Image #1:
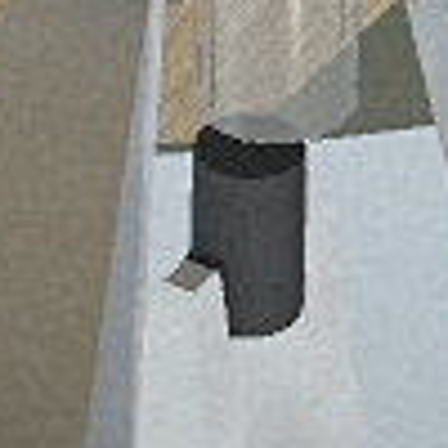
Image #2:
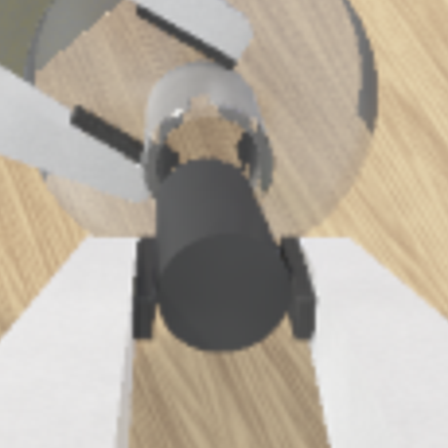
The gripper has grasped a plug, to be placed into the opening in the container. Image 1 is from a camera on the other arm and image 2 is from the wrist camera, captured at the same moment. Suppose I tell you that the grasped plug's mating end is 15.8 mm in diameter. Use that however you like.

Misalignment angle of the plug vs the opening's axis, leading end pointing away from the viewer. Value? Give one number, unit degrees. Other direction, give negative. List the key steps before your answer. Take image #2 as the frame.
If it were straight, the plug would be seen about 21° from end-on
It's seen about 23° from end-on
Its rear end leans 23 - 21 = 2° away from the viewer, so its leading end points toward the viewer
So: -2
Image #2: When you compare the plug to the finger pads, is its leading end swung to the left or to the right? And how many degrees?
left, 3 deg
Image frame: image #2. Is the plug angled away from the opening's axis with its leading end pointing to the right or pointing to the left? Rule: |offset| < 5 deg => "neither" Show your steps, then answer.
Leading end at [205, 203]
20 mm back along its center line: [217, 263]
If it were straight, that would be at [210, 257]
The difference has a component of 6.4 px to the right
At about 7.71 px/mm, that's 6.4 / 7.71 = 0.8 mm
Its rear end leans asin(0.8 / 20) = 2° that way, so its leading end points to the left
So: neither
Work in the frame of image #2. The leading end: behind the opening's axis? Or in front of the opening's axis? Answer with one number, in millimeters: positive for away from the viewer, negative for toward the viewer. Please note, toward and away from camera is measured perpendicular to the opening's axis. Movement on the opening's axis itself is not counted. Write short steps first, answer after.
Image #2: leading end at [205, 203], opening at [208, 167]
Image #1: leading end at [249, 144], opening at [274, 101]
Let g be the gap along the axis, d the offset away from image #2's camera, and s the offset to the right in image #2
s ≈ -1.0 mm
In image #2 it looks 5.3 mm out along the axis: 0.32 g + 0.95 d + 0.01 s = 5.3
In image #1 it looks 5.8 mm out along the axis: 0.85 g - 0.3 d - 0.43 s = 5.8
Solving: g = 7.4 mm, d = 3.1 mm
So: 3.1
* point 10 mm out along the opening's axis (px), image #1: [273, 165]
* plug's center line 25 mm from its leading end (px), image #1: [246, 279]
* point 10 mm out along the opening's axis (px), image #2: [211, 189]
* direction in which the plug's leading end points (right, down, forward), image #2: [-0.04, -0.22, 0.98]
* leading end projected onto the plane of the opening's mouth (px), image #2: [204, 187]
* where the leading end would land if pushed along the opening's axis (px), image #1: [250, 97]
